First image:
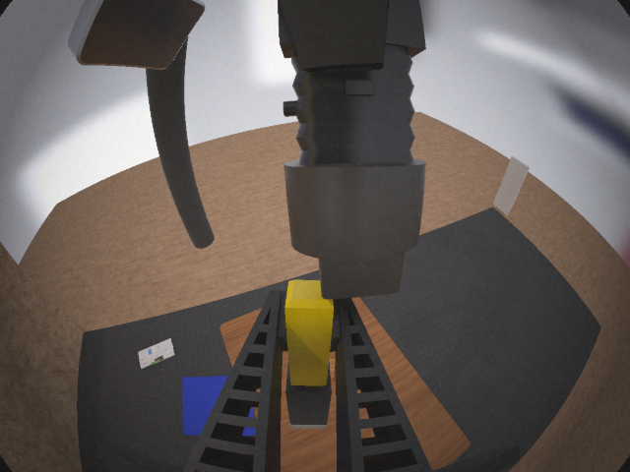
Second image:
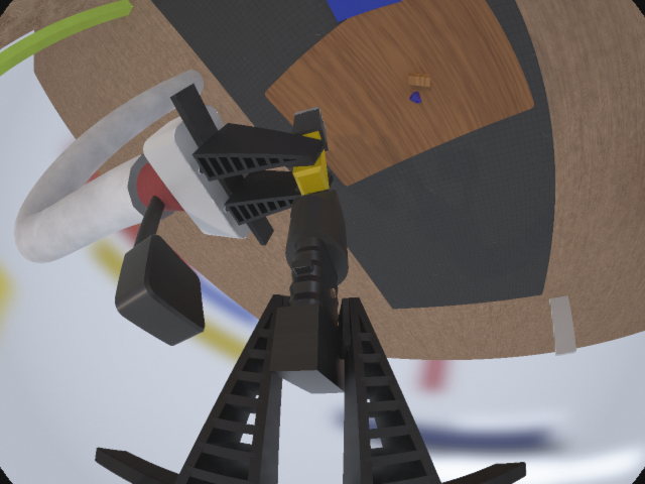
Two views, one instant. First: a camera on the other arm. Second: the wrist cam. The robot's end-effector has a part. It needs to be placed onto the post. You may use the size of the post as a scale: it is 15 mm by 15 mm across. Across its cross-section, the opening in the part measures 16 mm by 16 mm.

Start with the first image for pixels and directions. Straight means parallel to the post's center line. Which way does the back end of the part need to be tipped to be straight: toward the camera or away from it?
The back end needs to be tipped away from the camera.
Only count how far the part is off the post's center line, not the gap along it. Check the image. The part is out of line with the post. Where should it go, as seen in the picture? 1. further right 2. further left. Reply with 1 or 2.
2
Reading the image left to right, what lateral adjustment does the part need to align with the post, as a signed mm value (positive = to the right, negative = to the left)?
-14.6 mm
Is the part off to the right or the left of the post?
It's off to the right.
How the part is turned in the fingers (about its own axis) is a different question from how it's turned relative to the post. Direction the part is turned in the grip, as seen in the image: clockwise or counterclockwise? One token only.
counterclockwise
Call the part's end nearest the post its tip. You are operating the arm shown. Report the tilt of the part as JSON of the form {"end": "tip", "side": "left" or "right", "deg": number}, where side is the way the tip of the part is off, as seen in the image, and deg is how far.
{"end": "tip", "side": "right", "deg": 4}
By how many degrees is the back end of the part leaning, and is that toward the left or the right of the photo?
4°, toward the left.
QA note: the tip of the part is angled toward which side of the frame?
Right
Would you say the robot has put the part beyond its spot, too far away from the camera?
Yes
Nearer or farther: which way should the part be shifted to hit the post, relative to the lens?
Nearer
